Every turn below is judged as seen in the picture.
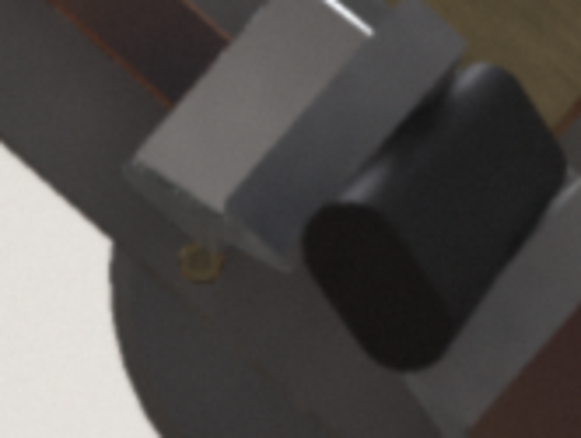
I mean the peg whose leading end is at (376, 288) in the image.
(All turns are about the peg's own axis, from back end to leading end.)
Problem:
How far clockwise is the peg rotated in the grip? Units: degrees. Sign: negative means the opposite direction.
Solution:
+17
